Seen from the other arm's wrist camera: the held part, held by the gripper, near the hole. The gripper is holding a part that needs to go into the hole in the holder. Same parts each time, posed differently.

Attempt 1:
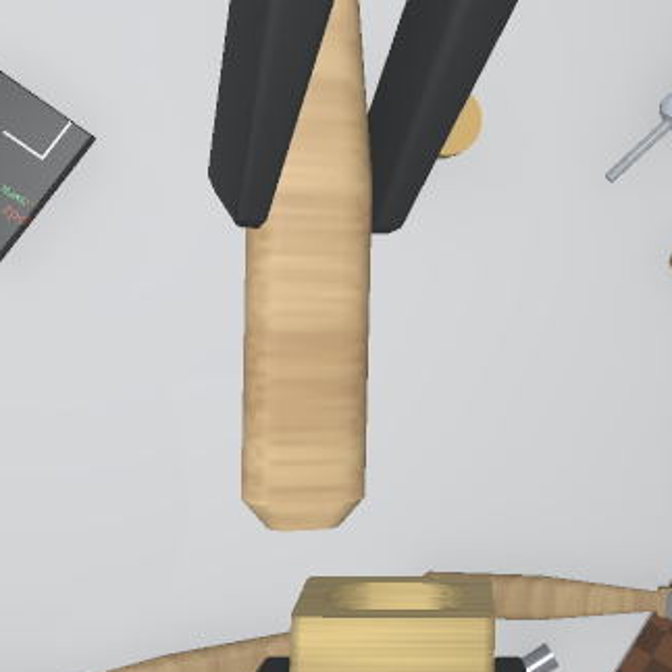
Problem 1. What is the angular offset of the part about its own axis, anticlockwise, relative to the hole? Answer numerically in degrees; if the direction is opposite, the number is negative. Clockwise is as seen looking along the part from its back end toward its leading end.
12

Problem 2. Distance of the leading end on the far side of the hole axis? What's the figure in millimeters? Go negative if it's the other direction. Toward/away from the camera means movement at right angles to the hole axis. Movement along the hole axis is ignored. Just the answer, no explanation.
-6

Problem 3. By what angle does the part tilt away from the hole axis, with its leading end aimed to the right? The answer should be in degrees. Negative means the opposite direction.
0

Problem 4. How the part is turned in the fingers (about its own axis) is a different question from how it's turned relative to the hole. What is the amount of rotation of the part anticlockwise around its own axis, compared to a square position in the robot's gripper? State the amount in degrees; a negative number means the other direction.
-23
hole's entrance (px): (397, 595)
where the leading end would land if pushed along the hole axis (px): (301, 610)
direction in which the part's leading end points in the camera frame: [-0.03, 1.00, 0.05]

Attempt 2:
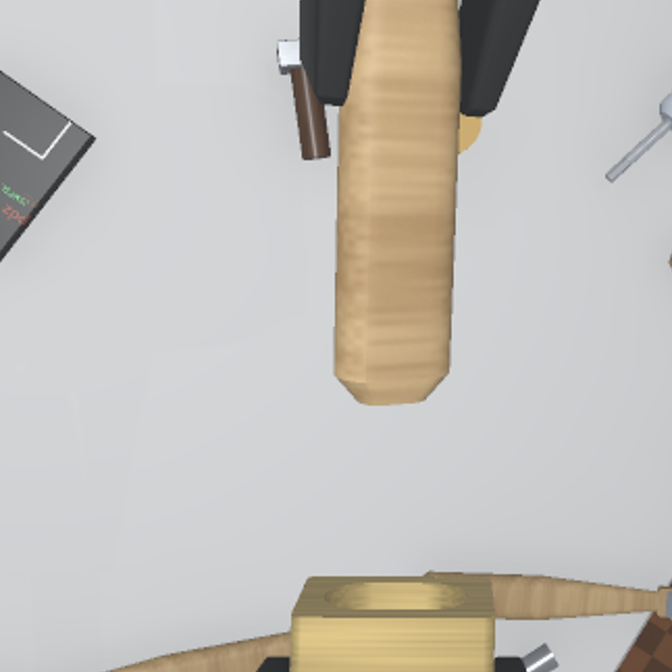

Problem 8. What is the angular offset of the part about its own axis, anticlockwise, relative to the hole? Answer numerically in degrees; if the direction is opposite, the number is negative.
21

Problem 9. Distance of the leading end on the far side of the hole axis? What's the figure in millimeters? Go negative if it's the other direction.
-1

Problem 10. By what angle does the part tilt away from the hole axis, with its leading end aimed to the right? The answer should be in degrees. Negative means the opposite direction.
0

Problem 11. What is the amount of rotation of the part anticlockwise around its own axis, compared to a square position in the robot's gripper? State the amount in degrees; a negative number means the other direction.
0
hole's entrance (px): (397, 595)
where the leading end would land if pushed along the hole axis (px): (386, 598)
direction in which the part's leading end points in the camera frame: [-0.05, 0.98, 0.19]

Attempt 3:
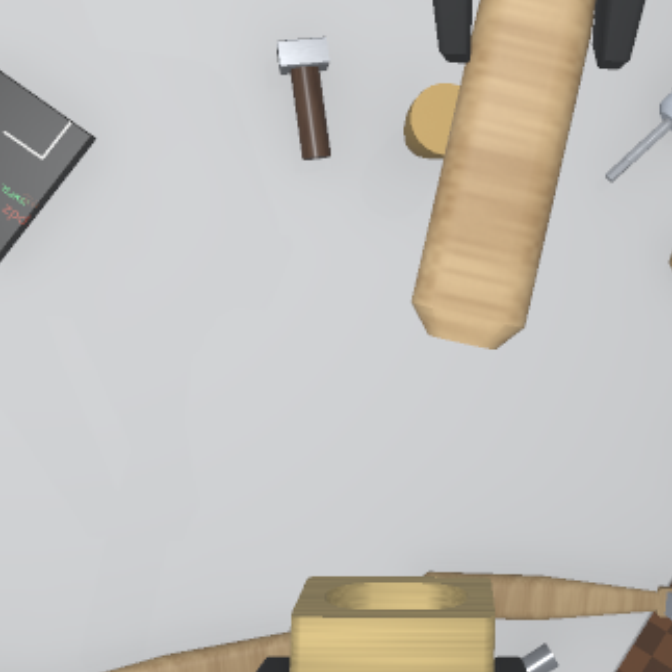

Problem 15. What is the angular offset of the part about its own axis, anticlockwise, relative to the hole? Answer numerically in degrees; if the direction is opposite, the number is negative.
0

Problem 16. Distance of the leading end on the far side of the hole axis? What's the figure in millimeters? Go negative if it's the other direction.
-1

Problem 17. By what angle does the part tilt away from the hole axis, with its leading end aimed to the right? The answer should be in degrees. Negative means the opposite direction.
-11
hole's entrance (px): (397, 595)
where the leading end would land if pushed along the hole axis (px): (455, 598)
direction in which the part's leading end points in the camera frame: [-0.22, 0.98, 0.00]

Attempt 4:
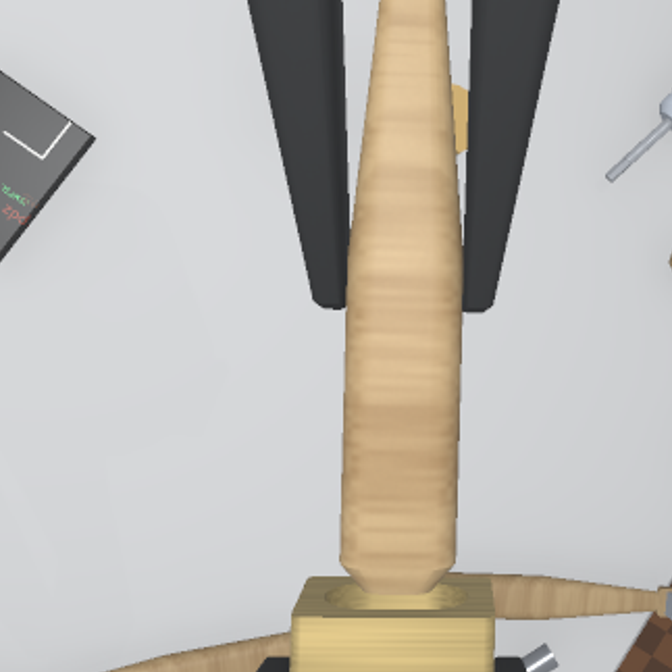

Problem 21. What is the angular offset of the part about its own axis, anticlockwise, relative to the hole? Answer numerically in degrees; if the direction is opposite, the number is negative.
0

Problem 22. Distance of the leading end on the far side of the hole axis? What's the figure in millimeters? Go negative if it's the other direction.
0

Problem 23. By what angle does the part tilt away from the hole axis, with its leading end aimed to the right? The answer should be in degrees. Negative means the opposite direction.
0

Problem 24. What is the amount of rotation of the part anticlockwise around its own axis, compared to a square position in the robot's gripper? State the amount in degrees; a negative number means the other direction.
0
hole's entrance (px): (397, 595)
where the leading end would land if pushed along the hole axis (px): (397, 595)
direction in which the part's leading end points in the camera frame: [-0.03, 1.00, 0.01]

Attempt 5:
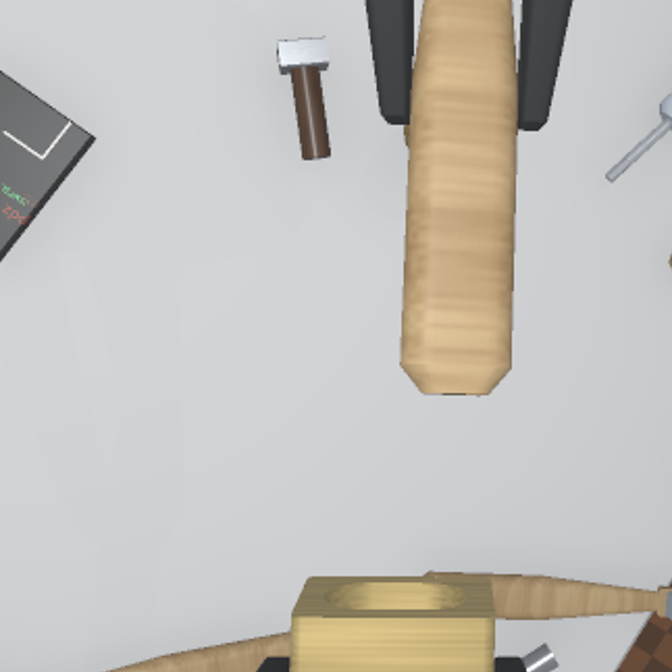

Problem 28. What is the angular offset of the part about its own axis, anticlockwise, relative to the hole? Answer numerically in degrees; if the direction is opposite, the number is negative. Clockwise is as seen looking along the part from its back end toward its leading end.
8

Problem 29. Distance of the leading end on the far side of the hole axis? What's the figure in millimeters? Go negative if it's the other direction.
5

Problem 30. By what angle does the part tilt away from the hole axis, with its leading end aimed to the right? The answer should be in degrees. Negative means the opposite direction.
-1

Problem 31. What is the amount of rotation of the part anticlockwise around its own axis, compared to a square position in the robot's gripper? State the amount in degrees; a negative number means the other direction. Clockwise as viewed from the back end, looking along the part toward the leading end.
8
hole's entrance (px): (397, 595)
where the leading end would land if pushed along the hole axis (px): (449, 586)
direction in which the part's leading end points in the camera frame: [-0.02, 0.99, -0.15]

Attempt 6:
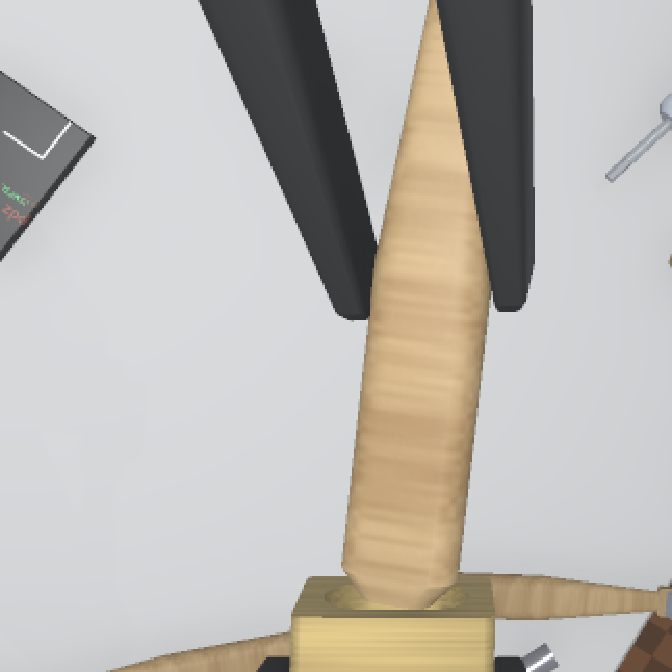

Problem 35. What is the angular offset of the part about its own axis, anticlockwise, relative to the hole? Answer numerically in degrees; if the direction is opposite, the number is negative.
-14

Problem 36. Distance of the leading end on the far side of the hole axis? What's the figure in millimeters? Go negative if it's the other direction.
-4

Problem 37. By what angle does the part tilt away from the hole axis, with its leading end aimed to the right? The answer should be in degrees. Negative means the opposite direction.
-5

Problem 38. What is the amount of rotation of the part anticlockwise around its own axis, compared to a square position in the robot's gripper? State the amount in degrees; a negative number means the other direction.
0
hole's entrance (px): (397, 595)
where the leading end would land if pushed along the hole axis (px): (396, 604)
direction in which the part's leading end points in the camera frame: [-0.12, 0.99, 0.05]

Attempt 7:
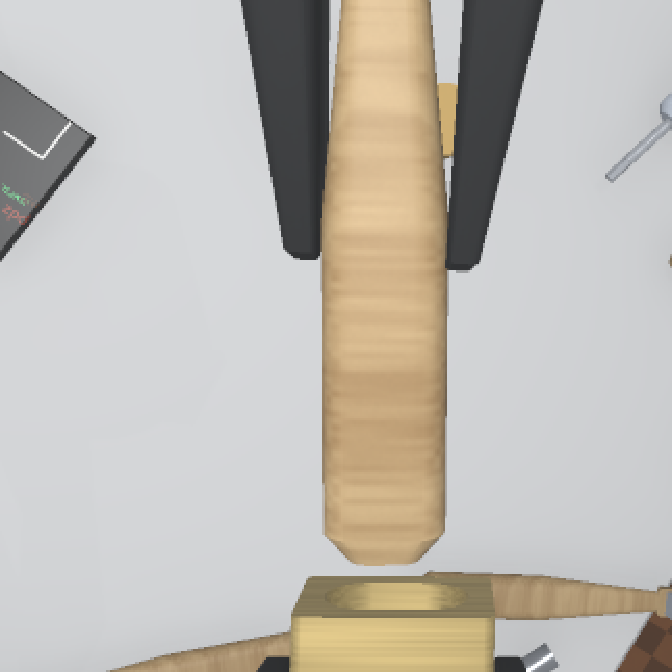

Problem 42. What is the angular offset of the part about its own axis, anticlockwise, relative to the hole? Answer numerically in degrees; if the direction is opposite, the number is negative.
0

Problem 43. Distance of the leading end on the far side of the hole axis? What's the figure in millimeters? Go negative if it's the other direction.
-7

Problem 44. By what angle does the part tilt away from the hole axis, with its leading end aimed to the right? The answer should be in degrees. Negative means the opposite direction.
1

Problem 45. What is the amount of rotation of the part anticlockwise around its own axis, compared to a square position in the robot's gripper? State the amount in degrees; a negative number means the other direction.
0
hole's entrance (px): (397, 595)
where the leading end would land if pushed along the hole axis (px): (383, 610)
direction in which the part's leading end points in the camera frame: [-0.02, 0.99, 0.14]
